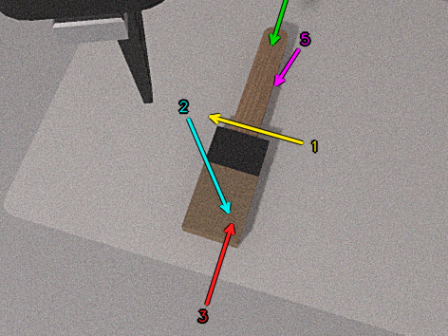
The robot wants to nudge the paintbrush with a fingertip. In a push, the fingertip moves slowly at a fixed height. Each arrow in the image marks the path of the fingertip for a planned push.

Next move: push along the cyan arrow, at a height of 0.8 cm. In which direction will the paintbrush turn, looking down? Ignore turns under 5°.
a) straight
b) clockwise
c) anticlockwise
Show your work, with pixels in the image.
The push goes from [188, 119] to [228, 211].
In the image, it goes mostly down.
The center of mass is at [241, 139].
The push's line passes left of the center of mass.
Pushing down, left of the center of mass, turns it counterclockwise.
Answer: c
